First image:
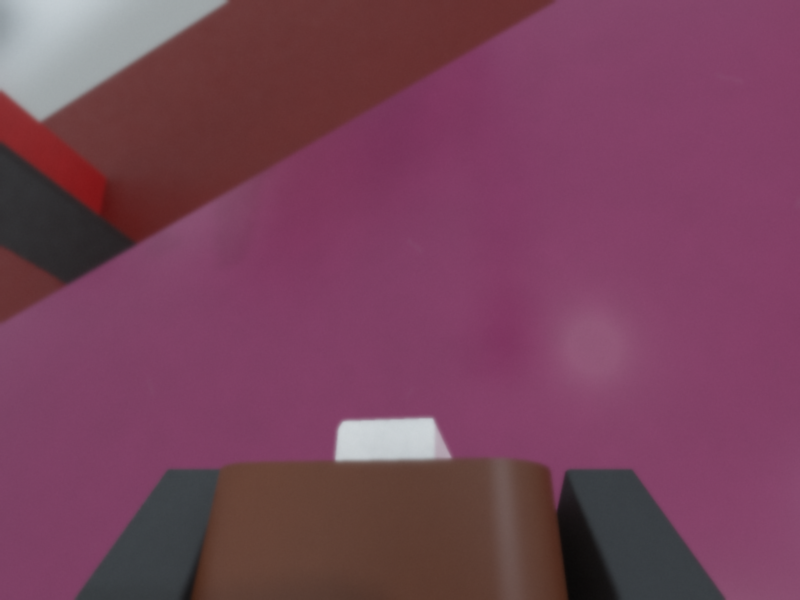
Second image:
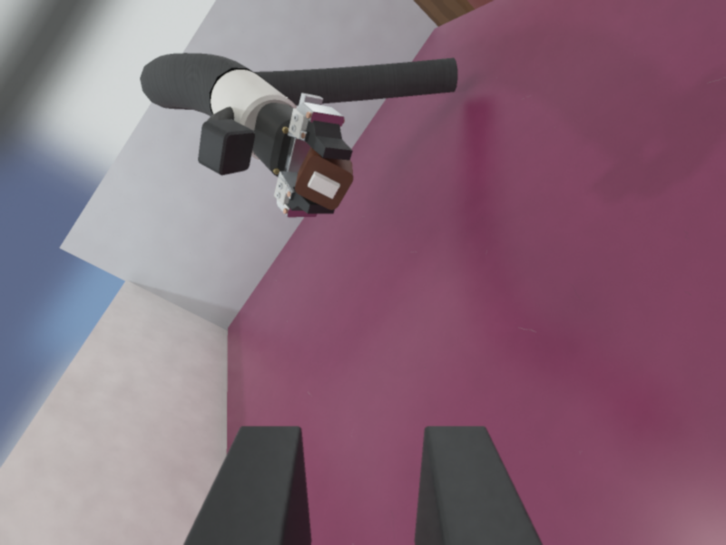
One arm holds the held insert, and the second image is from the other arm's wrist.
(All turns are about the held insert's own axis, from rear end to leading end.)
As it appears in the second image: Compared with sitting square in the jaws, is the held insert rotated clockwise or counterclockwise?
Clockwise
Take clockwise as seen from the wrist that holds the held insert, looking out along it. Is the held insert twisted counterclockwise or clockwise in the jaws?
Counterclockwise
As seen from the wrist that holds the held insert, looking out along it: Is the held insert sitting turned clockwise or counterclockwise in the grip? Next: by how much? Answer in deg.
Counterclockwise, 11.9 deg
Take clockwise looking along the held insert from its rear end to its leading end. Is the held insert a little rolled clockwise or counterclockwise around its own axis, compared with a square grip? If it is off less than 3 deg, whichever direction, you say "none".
Counterclockwise
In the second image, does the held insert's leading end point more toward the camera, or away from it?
Toward
